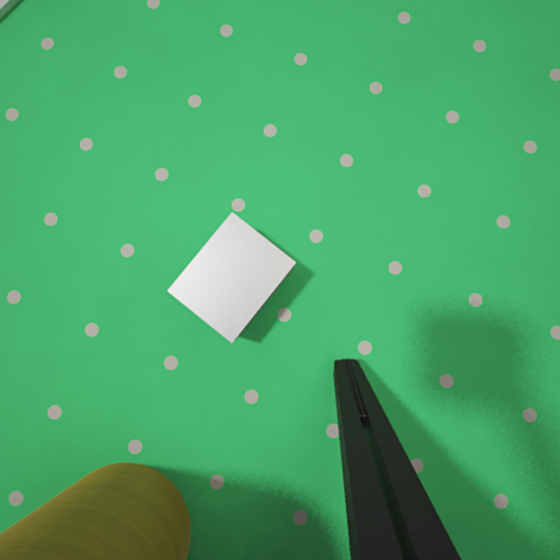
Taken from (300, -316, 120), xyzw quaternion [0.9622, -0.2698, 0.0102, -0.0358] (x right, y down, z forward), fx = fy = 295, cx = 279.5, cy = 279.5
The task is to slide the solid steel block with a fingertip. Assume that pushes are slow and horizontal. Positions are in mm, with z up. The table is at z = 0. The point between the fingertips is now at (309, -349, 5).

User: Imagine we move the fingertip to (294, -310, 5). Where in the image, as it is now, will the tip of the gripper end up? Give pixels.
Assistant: (257, 295)

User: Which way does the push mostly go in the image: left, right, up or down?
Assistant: left

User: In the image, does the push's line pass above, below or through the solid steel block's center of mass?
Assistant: Through it

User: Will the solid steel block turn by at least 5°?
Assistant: No

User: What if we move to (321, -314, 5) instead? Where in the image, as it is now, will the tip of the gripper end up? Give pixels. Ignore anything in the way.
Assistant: (322, 269)

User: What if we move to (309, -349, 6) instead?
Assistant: (345, 364)

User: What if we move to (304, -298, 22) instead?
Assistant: (262, 250)
